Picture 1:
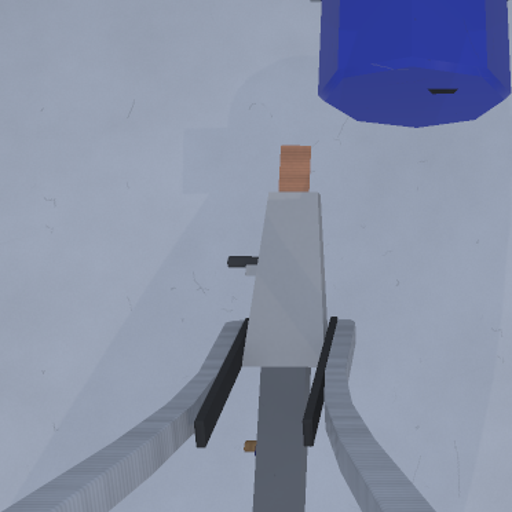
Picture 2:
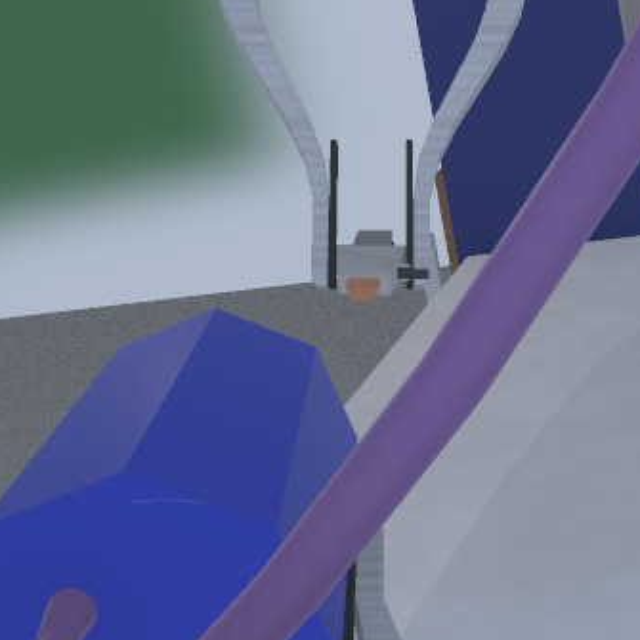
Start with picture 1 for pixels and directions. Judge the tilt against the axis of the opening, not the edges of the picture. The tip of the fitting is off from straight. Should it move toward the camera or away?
away
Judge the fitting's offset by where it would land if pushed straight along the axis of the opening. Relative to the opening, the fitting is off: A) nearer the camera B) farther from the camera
A
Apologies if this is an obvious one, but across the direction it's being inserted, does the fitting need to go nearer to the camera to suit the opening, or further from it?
further
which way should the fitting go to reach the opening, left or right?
right
